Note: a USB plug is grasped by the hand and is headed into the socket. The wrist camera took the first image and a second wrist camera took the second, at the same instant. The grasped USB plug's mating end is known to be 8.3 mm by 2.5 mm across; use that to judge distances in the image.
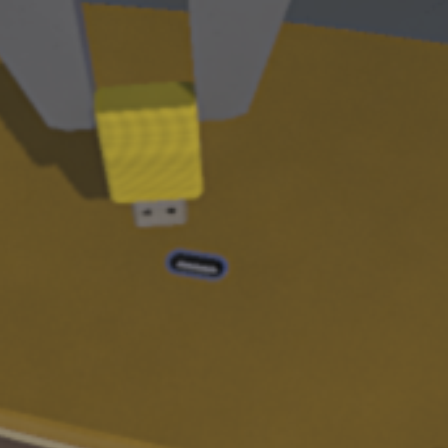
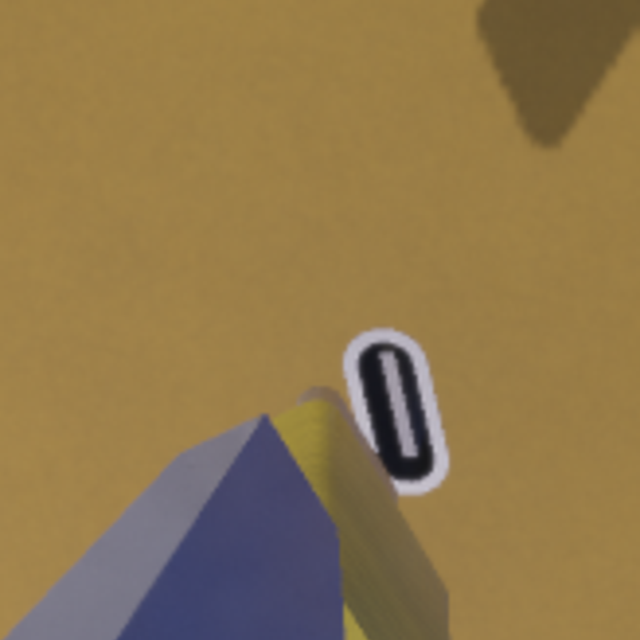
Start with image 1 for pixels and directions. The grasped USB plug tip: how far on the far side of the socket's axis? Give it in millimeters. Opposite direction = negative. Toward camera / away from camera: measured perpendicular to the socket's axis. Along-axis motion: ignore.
2
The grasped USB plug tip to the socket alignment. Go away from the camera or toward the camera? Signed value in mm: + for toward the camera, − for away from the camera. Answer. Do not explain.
2
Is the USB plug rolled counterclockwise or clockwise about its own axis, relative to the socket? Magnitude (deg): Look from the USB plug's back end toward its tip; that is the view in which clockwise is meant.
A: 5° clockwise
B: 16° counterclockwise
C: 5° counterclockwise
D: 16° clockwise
B
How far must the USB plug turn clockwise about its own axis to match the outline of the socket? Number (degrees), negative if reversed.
16
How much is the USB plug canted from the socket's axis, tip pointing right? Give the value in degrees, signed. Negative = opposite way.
-5
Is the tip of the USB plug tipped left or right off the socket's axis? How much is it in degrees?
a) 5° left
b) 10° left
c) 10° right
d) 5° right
a
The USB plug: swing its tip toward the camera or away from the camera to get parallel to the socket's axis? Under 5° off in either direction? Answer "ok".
away
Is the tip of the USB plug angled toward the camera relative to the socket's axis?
yes
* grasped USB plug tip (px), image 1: [160, 220]
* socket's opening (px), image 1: [196, 264]
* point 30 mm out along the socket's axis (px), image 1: [174, 159]
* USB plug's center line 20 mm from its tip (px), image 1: [148, 122]
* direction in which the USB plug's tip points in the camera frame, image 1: [0.09, 0.64, 0.76]
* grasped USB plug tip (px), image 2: [347, 449]
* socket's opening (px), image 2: [396, 412]
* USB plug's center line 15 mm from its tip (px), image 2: [345, 598]
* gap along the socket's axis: 12 mm
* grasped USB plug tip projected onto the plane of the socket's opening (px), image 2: [388, 340]
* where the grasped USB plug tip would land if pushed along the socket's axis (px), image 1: [170, 257]
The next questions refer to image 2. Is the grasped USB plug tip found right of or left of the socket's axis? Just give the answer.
left
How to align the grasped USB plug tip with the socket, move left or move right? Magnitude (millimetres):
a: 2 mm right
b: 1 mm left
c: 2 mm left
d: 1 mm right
a
